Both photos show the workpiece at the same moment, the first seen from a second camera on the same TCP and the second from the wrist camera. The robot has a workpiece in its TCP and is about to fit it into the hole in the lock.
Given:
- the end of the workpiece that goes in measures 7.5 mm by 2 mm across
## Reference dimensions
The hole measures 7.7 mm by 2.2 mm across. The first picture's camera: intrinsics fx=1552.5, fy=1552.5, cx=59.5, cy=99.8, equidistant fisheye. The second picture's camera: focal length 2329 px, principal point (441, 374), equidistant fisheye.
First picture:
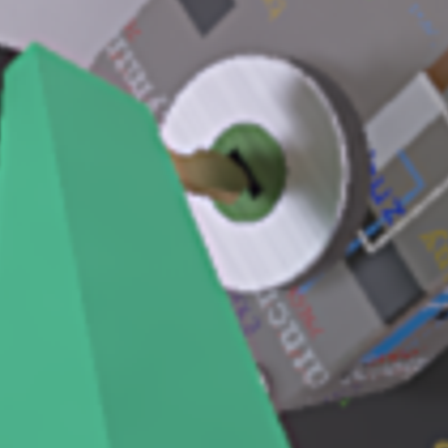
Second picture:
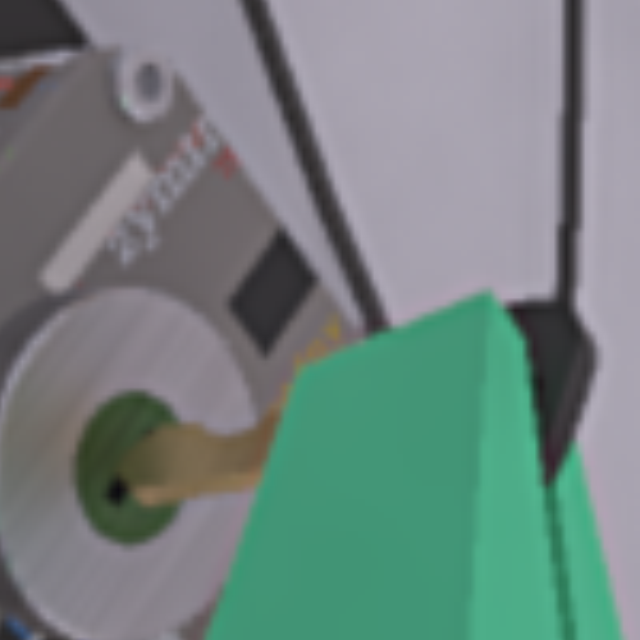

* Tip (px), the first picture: (241, 182)
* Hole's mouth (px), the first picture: (244, 173)
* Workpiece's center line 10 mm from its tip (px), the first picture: (187, 167)
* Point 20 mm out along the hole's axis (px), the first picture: (147, 172)
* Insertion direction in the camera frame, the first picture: [0.68, 0.04, 0.73]
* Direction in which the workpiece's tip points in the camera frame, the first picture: [0.76, 0.22, 0.61]
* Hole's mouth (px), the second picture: (133, 468)
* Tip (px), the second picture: (126, 469)
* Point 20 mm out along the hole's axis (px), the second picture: (298, 481)
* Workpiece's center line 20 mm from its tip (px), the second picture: (316, 439)
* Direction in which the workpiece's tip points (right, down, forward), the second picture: [-0.84, 0.14, 0.52]
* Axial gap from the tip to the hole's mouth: 0.4 mm
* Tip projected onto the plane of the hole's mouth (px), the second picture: (123, 468)
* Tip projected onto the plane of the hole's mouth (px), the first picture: (243, 182)
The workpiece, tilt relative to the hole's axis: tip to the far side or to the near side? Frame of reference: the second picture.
Near side
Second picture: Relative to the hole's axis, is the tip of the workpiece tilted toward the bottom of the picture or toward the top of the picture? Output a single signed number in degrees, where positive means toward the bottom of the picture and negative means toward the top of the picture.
11
